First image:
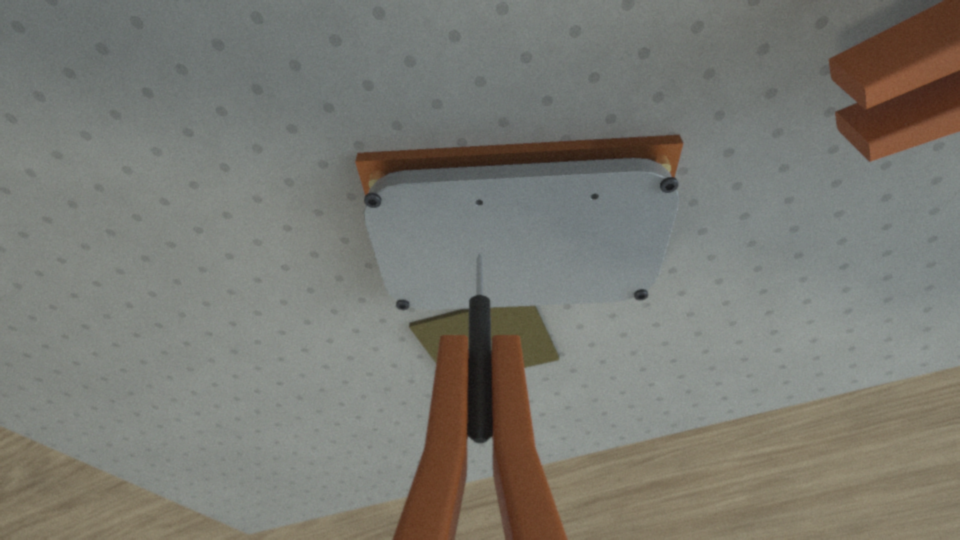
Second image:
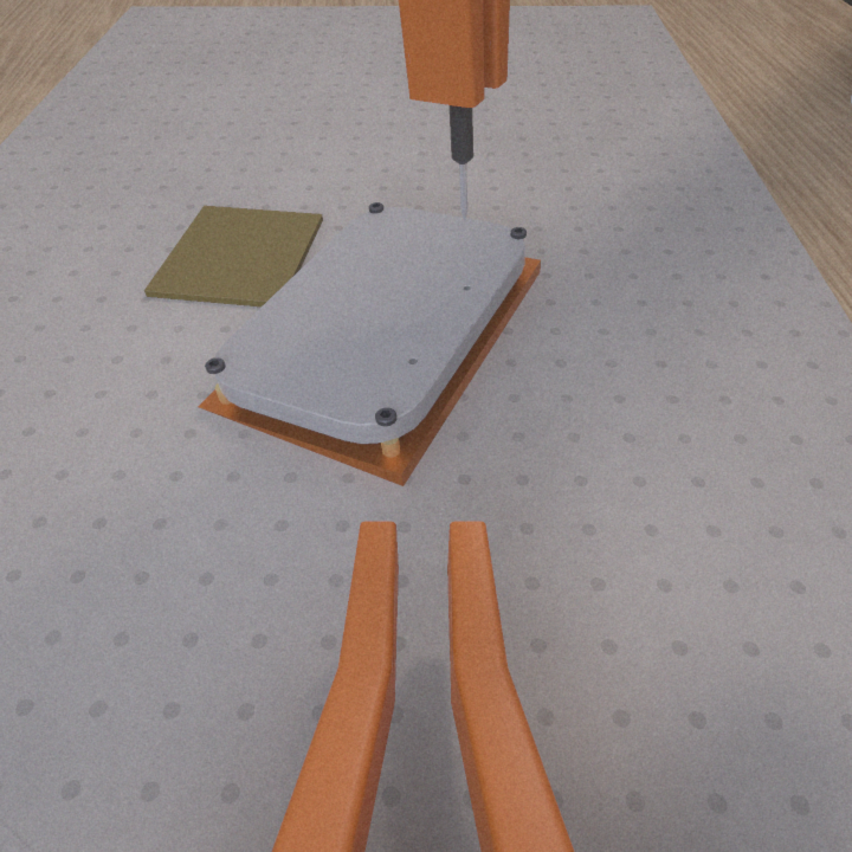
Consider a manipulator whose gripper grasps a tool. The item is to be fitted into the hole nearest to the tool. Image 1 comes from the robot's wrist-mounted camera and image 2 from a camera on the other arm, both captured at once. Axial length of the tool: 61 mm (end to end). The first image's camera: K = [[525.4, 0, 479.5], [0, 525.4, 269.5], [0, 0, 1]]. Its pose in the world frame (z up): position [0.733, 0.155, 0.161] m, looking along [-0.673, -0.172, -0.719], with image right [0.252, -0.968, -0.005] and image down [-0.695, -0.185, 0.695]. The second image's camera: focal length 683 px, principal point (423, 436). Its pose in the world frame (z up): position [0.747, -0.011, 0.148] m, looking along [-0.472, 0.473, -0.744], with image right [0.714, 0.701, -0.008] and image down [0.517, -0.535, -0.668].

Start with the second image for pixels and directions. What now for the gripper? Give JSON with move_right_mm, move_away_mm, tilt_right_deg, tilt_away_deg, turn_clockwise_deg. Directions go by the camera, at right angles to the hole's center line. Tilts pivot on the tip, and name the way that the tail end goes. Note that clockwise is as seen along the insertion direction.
{"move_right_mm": 0.1, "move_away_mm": 0.1, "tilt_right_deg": 0, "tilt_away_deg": 0, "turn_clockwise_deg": 0}

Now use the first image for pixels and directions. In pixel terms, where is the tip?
(479, 252)

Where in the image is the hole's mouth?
(479, 202)

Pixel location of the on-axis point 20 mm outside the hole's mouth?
(479, 244)

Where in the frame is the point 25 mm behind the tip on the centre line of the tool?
(479, 317)

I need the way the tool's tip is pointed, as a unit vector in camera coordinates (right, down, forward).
[0.00, -0.75, 0.67]

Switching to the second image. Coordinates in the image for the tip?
(464, 220)

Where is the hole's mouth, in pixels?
(467, 287)

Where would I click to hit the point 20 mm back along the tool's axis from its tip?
(462, 154)

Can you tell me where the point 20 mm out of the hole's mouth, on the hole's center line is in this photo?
(465, 231)

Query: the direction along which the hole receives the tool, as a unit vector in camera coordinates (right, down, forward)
[0.07, 0.69, 0.72]

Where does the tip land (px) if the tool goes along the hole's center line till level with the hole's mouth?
(466, 287)

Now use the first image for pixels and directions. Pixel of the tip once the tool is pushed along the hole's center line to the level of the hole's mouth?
(479, 202)

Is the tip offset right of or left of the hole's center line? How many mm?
0 mm
